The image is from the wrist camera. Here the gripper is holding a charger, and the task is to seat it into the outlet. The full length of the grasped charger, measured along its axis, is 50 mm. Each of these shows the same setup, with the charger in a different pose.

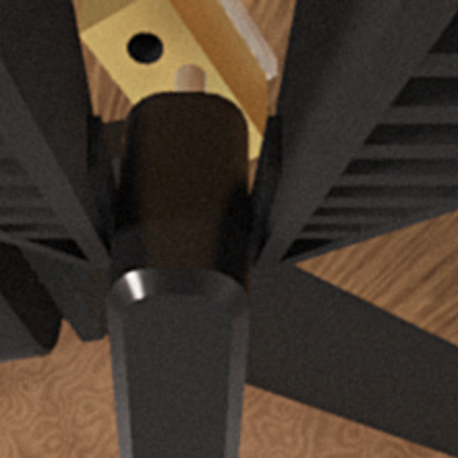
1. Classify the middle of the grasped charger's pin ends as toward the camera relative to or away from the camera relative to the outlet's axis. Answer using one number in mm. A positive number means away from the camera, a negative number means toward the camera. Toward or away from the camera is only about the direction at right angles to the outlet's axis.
-1

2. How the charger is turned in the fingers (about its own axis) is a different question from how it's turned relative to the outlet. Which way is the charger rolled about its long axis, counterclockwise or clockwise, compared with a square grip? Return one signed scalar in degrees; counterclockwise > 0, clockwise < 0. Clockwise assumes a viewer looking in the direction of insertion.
0

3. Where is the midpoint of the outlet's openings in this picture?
(180, 95)

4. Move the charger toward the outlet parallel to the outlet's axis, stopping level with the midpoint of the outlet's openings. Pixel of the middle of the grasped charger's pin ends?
(190, 87)

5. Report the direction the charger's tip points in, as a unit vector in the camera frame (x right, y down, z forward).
[0.03, -0.84, 0.55]

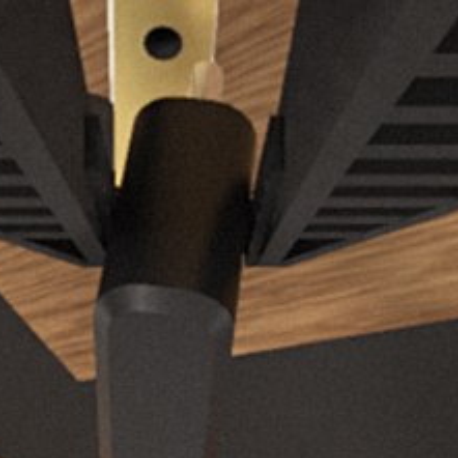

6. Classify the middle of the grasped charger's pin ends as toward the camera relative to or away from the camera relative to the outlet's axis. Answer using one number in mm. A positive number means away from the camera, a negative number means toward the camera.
1

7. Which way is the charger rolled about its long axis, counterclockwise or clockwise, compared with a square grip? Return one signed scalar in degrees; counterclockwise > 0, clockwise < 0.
-3

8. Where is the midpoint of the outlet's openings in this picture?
(161, 101)

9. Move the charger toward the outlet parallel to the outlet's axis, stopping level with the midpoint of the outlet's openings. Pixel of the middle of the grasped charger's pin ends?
(203, 105)

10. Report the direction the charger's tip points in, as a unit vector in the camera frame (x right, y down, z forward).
[0.12, -0.86, 0.50]

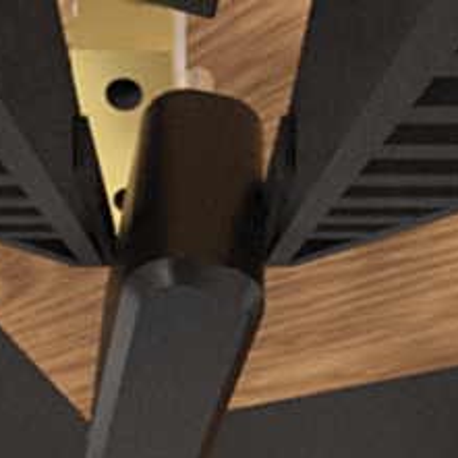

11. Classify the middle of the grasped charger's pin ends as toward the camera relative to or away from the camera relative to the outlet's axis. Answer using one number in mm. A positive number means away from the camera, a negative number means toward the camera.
-4

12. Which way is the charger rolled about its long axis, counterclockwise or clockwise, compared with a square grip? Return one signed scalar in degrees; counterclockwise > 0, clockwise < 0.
-12

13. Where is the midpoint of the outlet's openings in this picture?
(127, 150)

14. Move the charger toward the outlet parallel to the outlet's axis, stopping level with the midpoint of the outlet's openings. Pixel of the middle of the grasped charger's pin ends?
(183, 133)

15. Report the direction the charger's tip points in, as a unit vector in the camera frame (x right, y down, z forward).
[0.04, -0.82, 0.57]
